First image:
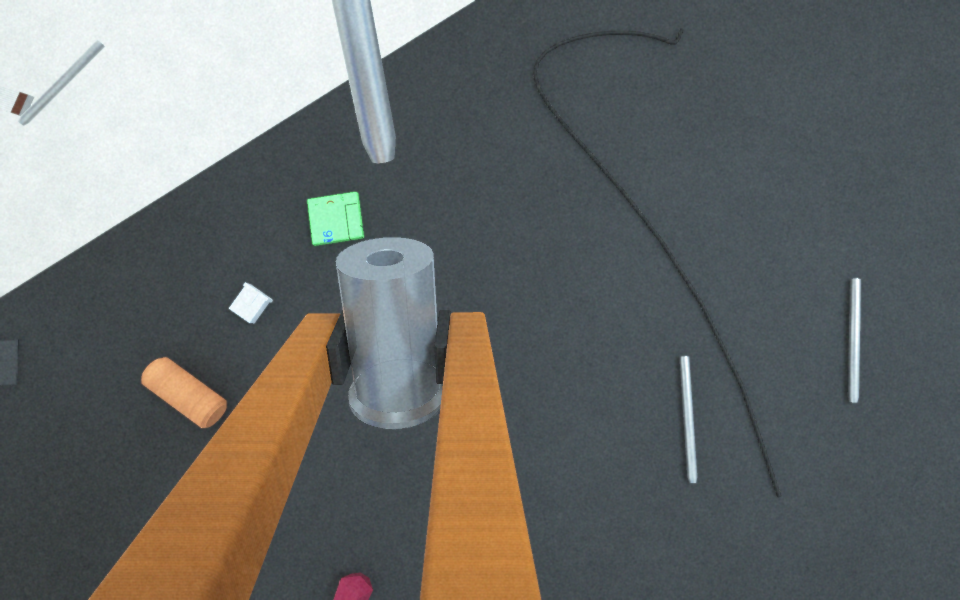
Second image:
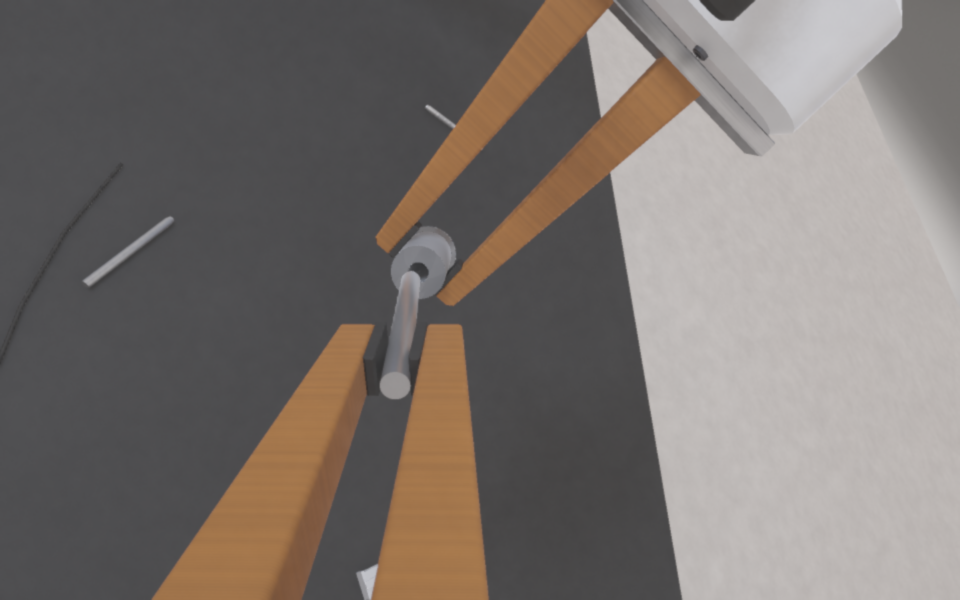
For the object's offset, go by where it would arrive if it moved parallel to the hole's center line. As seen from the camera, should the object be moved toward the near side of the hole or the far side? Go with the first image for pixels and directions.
far

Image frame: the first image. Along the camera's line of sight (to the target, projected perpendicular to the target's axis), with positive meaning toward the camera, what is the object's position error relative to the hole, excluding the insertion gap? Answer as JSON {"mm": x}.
{"mm": 3}

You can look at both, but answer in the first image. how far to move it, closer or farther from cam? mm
farther, 3 mm

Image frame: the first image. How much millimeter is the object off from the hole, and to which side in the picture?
1 mm to the right

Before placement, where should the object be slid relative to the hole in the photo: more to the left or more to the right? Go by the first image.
It should be slid more to the left.

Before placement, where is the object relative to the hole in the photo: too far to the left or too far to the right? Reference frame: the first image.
It's too far to the right.

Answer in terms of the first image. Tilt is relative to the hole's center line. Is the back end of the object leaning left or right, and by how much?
Left, 5.8°

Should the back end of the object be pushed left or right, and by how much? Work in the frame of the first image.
Right, 5.8°

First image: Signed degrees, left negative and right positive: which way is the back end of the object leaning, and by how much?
-5.8°
